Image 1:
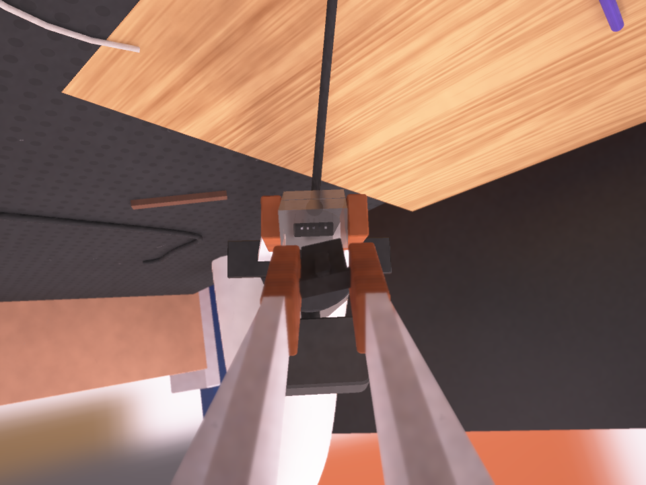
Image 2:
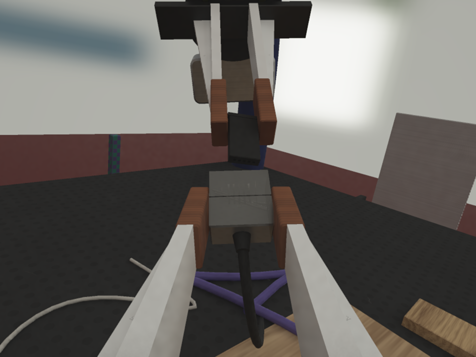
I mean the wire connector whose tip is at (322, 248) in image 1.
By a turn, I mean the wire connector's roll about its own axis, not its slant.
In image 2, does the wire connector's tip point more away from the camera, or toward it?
toward
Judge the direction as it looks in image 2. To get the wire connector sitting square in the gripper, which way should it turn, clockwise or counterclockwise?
counterclockwise
